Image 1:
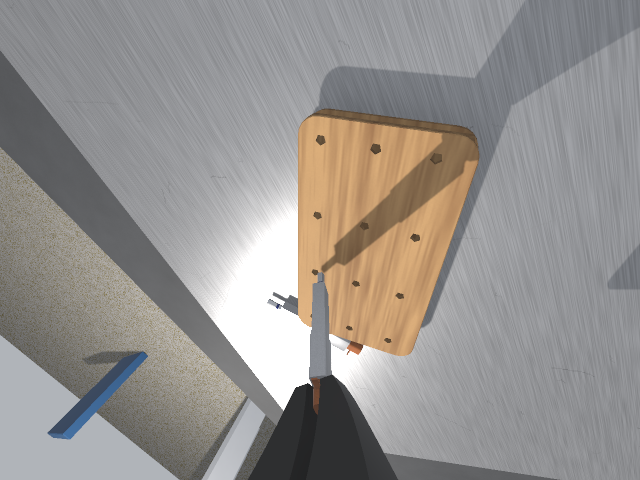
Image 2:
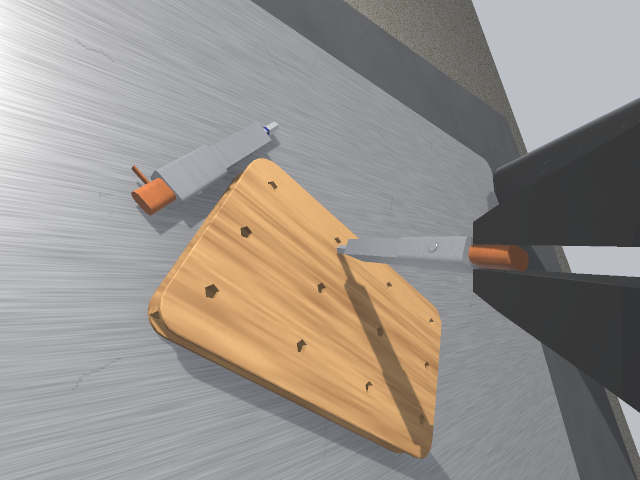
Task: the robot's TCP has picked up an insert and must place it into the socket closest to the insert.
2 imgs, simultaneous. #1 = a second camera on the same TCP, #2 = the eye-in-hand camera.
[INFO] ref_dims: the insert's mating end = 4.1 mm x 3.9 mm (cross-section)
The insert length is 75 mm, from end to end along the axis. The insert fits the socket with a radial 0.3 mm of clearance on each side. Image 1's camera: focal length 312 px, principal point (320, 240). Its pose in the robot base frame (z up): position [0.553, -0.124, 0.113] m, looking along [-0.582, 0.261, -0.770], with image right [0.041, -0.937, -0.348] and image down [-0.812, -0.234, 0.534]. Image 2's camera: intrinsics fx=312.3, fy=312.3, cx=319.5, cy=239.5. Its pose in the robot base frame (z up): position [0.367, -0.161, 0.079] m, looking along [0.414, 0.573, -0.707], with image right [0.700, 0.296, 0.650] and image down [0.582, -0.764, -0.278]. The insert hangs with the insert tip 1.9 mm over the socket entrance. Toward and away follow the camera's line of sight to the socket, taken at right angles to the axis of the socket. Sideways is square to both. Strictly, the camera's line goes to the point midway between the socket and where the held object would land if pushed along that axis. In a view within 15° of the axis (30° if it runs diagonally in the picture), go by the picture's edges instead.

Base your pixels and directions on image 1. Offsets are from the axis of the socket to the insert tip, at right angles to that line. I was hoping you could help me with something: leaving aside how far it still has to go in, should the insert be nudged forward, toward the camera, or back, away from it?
back
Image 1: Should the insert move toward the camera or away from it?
away
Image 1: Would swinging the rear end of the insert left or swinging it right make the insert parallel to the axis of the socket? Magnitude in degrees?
19 degrees left
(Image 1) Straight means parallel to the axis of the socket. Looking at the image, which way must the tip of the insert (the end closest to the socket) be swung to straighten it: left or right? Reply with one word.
right
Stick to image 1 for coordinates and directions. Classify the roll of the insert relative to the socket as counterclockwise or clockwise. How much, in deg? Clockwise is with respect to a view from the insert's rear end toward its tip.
Can't tell exactly from this view: probably between 5 degrees clockwise and 29 degrees counterclockwise. I'd look again from closer, or from another side.
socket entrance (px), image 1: (315, 272)
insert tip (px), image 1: (320, 274)
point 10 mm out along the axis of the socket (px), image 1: (308, 283)
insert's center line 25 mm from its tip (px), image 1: (320, 307)
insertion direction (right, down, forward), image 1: [0.35, -0.53, 0.77]
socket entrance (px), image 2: (337, 242)
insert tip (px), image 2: (340, 249)
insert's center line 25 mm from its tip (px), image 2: (377, 251)
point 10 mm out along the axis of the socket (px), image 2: (353, 235)
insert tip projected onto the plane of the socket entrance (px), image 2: (337, 250)
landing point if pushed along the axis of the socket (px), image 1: (321, 272)
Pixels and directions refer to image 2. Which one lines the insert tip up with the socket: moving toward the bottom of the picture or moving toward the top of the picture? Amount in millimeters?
3.6 mm up
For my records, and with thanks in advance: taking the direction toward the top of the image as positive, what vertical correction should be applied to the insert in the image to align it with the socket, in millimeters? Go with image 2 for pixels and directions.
+3.6 mm
